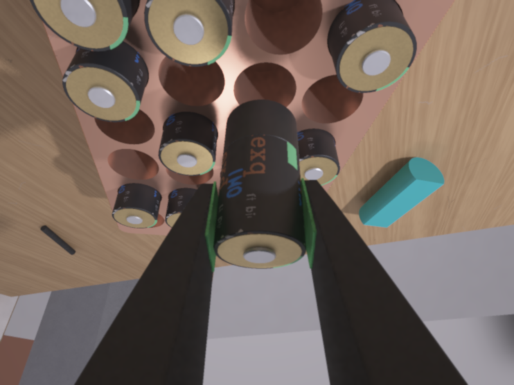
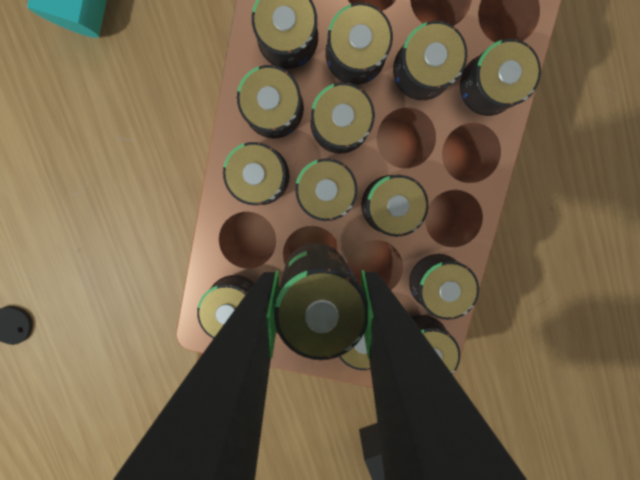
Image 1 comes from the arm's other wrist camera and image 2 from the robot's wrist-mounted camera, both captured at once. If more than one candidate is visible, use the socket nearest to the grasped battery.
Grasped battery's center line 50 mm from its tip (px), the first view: x=259, y=253
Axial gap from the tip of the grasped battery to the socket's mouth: 2.6 cm
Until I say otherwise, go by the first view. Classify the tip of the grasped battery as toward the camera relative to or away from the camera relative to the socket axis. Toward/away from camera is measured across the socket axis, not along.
Toward
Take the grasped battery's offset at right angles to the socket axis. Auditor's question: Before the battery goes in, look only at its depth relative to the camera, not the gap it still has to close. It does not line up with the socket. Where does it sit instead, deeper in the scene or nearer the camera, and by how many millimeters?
Nearer the camera, 4 mm
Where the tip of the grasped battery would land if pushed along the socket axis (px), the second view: x=316, y=262
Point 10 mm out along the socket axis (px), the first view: x=265, y=106
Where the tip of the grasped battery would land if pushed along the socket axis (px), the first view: x=259, y=83
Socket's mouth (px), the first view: x=264, y=90
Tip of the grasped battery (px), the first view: x=261, y=127
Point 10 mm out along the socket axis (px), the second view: x=311, y=258
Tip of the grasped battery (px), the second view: x=315, y=274
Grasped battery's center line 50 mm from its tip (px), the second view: x=321, y=315
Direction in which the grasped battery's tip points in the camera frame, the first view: [0.02, -0.83, 0.56]
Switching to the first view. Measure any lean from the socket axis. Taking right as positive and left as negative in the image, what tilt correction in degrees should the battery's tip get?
-2°
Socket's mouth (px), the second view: x=311, y=254
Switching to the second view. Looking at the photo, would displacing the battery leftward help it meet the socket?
Yes
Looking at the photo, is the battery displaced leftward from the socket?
No
